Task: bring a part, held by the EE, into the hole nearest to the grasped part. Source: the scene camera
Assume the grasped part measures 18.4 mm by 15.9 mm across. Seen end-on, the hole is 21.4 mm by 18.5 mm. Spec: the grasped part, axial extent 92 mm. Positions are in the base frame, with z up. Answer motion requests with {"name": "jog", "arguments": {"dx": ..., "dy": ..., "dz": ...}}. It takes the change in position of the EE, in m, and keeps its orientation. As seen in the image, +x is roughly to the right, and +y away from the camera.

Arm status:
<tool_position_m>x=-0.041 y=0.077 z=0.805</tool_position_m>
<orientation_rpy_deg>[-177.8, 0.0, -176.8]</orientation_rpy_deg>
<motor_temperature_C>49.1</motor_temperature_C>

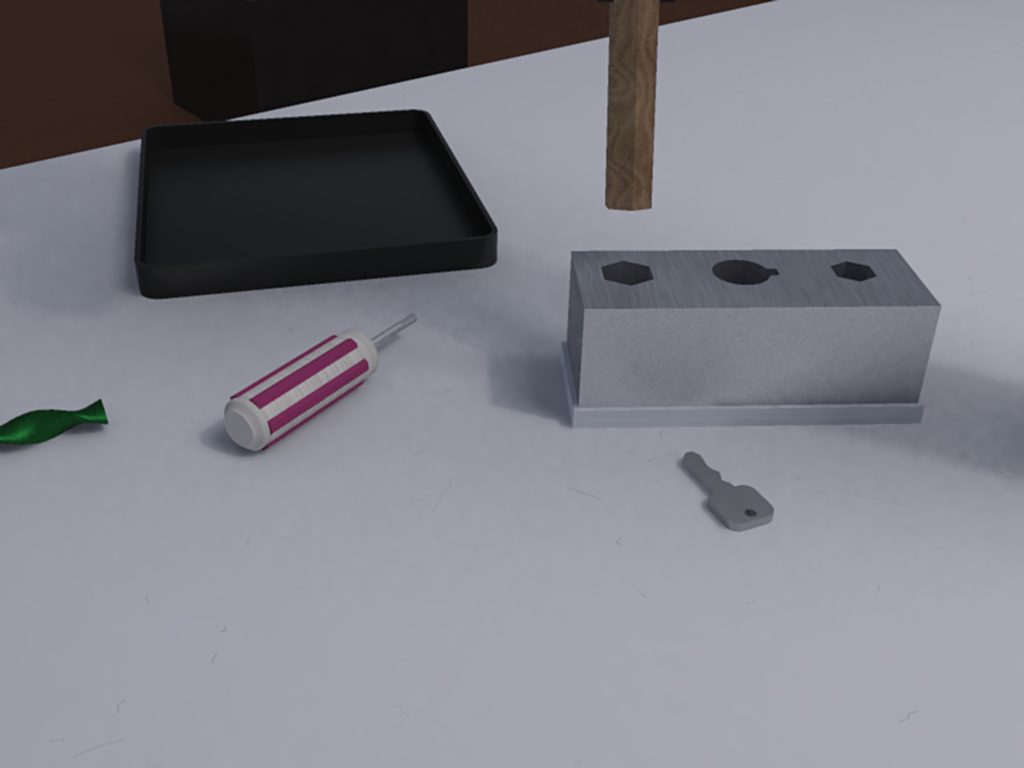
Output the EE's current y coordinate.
0.077

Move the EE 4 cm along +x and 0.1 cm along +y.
{"name": "jog", "arguments": {"dx": 0.040, "dy": 0.001, "dz": 0.000}}

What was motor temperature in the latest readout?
49.1 C

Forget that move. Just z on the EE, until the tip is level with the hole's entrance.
{"name": "jog", "arguments": {"dx": 0.000, "dy": 0.000, "dz": -0.022}}
